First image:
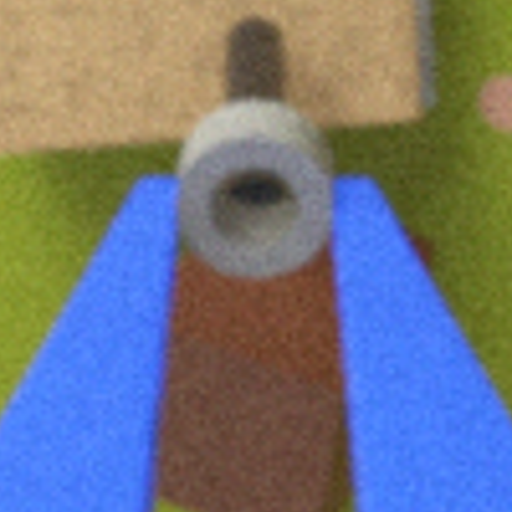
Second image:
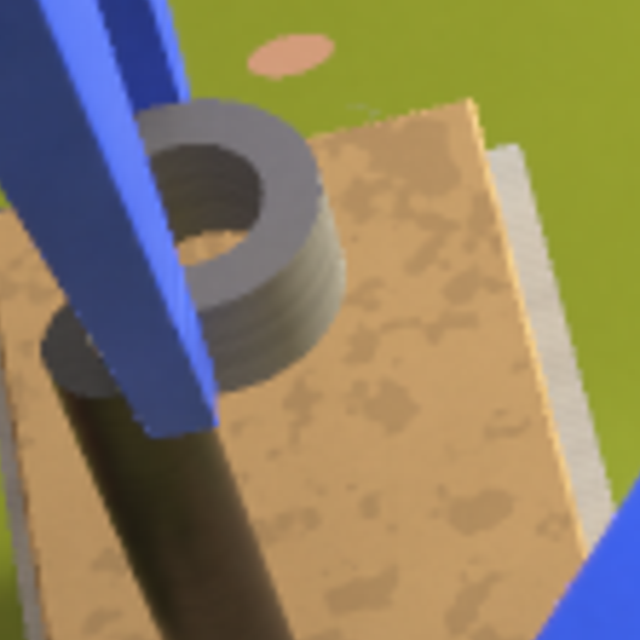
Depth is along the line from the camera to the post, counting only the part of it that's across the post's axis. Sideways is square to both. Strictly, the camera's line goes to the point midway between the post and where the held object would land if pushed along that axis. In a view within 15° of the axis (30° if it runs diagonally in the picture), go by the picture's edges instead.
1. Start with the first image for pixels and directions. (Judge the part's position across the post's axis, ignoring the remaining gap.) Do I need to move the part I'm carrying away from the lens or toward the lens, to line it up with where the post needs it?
I need to move it away from the lens.
